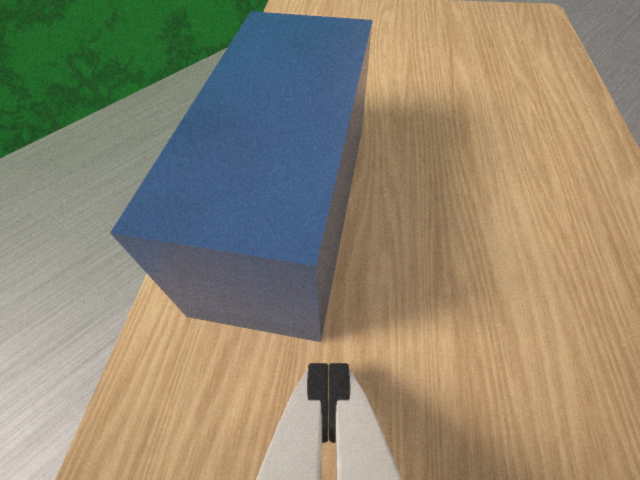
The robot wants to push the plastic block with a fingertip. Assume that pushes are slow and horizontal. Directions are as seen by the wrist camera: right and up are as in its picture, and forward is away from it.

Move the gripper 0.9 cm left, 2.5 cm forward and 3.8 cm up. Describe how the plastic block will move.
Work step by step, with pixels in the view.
The push goes from (328, 370) to (306, 268).
In the view, it goes mostly up.
The center of mass is at (282, 163). Projected to the push's height, it's at (287, 193).
The push's line passes through the center of mass.
Pushing up, through the center of mass, slides it with almost no turn.
Answer: It slides along with almost no turn.

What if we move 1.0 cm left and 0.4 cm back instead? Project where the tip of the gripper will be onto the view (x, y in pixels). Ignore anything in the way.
(303, 374)

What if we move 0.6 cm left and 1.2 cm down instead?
(312, 400)

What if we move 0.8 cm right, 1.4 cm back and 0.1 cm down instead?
(350, 386)

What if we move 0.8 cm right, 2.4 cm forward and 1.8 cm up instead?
(345, 311)

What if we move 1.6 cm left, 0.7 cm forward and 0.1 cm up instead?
(288, 360)
